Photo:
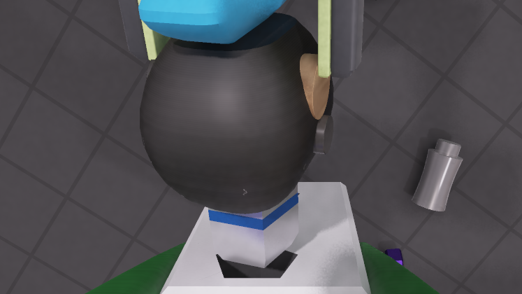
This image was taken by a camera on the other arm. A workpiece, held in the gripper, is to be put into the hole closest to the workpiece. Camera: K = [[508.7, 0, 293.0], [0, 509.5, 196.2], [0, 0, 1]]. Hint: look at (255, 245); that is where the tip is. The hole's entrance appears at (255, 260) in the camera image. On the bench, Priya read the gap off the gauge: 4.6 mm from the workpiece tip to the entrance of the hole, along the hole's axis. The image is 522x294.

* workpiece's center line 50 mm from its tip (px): (239, 62)
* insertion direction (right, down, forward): [0.01, 0.94, 0.34]
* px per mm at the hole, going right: 3.7
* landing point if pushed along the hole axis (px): (255, 260)
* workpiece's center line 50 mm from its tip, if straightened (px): (247, 51)

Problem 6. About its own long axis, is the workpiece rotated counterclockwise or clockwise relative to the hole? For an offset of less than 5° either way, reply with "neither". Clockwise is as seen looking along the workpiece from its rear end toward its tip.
clockwise

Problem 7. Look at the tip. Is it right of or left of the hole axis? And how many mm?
0.0 mm

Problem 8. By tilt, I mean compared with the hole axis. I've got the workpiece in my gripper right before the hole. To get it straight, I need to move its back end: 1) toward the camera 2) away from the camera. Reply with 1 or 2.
2

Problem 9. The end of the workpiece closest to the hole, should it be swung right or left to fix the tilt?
It should be swung left.

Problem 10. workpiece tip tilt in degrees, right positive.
2

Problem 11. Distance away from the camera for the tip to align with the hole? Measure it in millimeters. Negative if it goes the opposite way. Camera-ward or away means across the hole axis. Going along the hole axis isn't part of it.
-0.1
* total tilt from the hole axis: 14°
